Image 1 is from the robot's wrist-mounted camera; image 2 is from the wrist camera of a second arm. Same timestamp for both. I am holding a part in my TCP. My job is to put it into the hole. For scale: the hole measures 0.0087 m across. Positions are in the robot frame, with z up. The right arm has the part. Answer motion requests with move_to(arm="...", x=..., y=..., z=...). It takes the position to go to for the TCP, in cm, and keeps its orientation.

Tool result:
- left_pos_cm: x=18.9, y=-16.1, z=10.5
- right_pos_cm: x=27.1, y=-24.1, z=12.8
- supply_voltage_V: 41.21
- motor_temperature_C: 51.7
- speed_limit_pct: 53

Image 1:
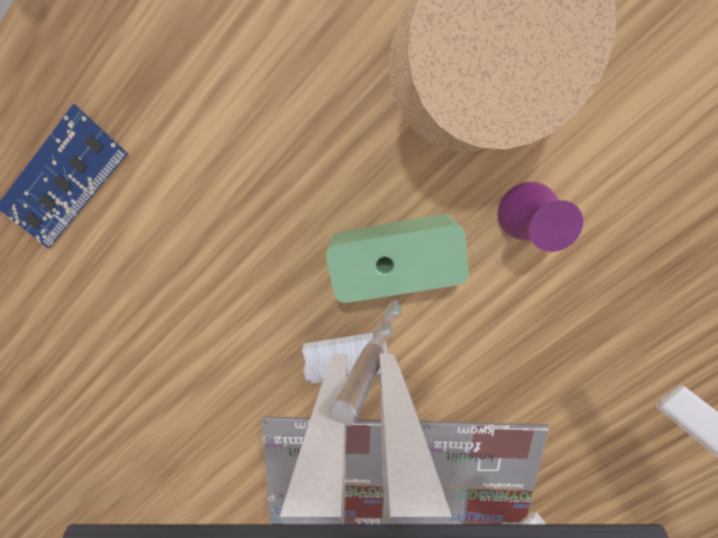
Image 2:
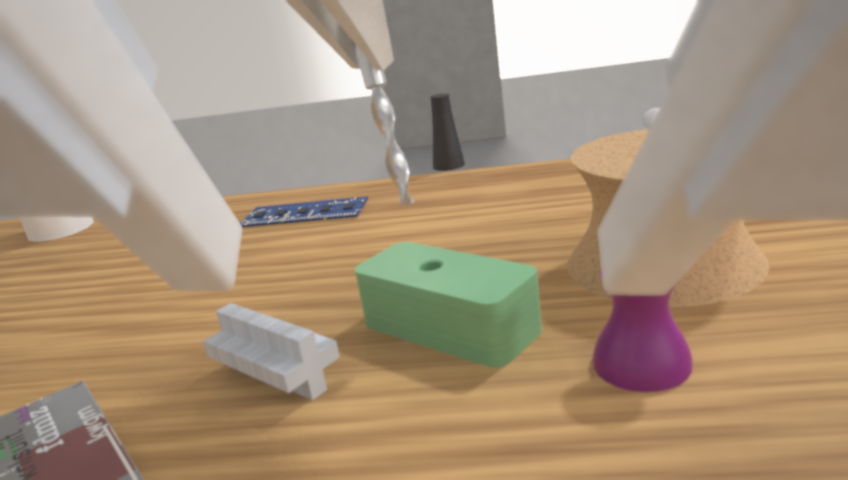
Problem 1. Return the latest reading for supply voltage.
41.21 V
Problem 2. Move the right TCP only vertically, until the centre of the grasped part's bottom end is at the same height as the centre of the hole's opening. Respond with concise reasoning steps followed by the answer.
Now at x=27.1, y=-24.1, z=12.8
Move by x=0.0, y=0.0, z=-2.8
x: 27.1 + 0.0 = 27.1
y: -24.1 + 0.0 = -24.1
z: 12.8 - 2.8 = 10.0
Answer: move_to(arm="right", x=27.1, y=-24.1, z=10.0)
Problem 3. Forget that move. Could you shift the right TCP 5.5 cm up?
move_to(arm="right", x=27.1, y=-24.1, z=18.3)
